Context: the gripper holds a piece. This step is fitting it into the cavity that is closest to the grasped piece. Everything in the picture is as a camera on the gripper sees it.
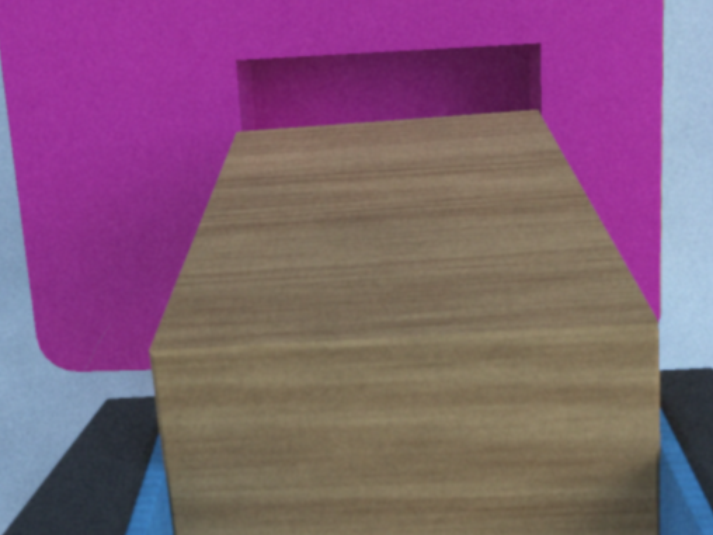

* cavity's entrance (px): [391, 170]
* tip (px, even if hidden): [393, 232]
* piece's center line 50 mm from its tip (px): [402, 377]
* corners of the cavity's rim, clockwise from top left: [235, 59], [540, 42], [544, 279], [254, 288]
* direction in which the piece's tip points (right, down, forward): [0.08, -0.28, 0.96]
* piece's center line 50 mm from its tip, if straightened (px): [391, 368]
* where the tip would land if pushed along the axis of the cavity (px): [393, 199]
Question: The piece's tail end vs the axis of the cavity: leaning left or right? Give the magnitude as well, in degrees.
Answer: right, 1 deg
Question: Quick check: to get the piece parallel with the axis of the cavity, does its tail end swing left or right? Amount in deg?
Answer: left, 1 deg
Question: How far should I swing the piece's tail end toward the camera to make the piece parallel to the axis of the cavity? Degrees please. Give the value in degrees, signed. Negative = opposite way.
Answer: 1
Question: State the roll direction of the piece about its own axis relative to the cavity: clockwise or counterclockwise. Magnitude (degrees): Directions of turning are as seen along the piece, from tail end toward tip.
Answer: counterclockwise, 1 deg
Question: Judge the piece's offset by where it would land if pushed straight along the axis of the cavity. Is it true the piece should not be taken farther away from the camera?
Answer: Yes
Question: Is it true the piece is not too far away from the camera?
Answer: No
